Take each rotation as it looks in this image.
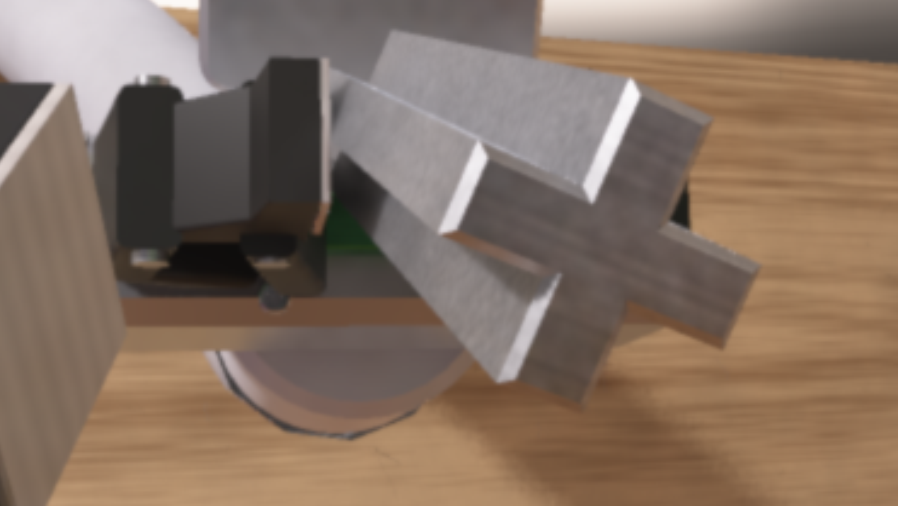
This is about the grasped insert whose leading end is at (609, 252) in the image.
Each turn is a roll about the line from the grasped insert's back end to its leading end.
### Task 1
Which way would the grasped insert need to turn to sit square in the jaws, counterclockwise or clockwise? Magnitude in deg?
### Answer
22 degrees counterclockwise

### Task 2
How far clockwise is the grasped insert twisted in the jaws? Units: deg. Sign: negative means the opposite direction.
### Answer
22
